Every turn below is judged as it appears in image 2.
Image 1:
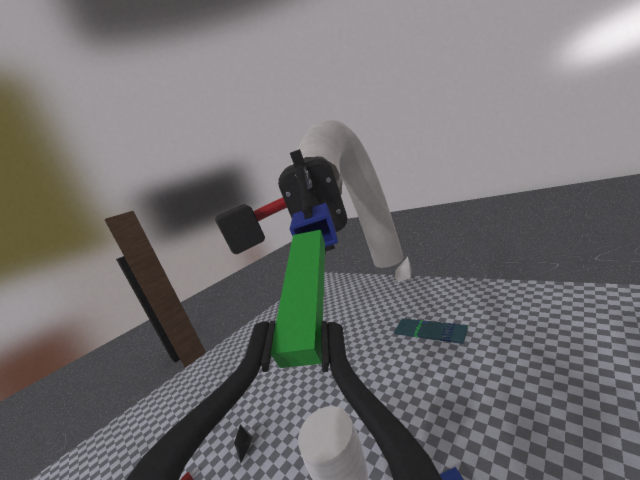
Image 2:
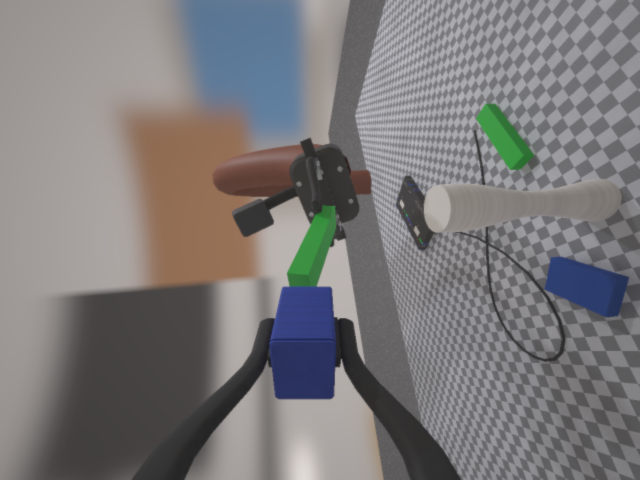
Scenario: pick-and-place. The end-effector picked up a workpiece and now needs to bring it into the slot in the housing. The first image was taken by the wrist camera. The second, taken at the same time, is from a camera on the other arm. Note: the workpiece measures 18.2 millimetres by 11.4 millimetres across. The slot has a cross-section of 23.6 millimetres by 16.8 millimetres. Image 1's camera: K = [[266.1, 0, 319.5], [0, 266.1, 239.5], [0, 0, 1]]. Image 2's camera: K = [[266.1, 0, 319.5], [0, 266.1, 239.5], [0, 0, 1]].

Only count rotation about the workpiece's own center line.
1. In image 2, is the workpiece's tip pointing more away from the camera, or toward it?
toward
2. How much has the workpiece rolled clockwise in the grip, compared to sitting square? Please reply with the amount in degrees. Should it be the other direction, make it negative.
+16
